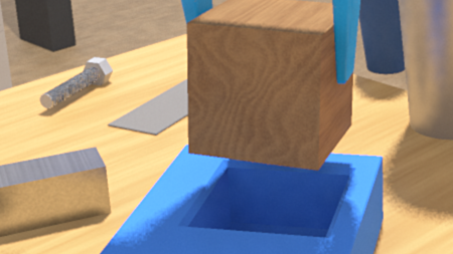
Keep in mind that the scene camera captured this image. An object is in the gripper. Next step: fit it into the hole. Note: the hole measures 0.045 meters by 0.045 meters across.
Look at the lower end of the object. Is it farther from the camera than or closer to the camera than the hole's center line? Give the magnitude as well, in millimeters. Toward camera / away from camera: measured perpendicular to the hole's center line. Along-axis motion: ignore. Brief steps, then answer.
Bottom at (273, 139), hole at (271, 195)
Gap along the axis ≈ 14.9 mm
Pushed straight in, it lands at (275, 178)
Its miss has a component of 16.8 px farther from the camera
Scale that way ≈ 1.34 px/mm
Offset = 16.8 / 1.34 = 12.5 mm
So: farther, 12.5 mm
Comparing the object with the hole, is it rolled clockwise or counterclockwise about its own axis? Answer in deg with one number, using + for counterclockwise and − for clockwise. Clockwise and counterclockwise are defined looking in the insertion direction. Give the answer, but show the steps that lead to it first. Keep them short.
Across its bottom, its midline runs from (213, 131) to (336, 146)
Matched to the hole, that would run from (211, 133) to (337, 145)
So it's rolled about 4° clockwise
So: -4
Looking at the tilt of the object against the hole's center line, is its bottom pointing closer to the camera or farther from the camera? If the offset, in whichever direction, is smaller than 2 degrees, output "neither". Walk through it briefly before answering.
Bottom at (273, 139)
30 mm back along its center line: (274, 55)
If it were straight, that would be at (269, 56)
The difference has a component of 1.7 px farther from the camera
At about 0.98 px/mm, that's 1.7 / 0.98 = 1.7 mm
Its top leans asin(1.7 / 30) = 3° that way, so its bottom points closer to the camera
So: closer
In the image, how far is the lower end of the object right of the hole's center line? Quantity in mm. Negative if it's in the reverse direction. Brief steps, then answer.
Bottom at (273, 139), hole at (271, 195)
Gap along the axis ≈ 14.9 mm
Pushed straight in, it lands at (275, 178)
Its miss has a component of 4.7 px right
Scale that way ≈ 2.93 px/mm
Offset = 4.7 / 2.93 = 1.6 mm
So: 1.6
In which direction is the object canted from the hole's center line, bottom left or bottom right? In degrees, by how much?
left, 3 degrees
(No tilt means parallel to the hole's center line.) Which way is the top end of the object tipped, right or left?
It's tipped right.
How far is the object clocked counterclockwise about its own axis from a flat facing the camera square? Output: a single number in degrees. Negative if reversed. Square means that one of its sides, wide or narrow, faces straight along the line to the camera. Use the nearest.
-18
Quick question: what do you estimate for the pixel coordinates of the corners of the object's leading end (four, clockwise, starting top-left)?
(188, 153), (235, 112), (351, 125), (318, 170)
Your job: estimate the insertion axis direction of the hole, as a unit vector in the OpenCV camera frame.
[0.04, 0.95, 0.31]
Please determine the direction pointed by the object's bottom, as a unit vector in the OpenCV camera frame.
[-0.02, 0.97, 0.25]
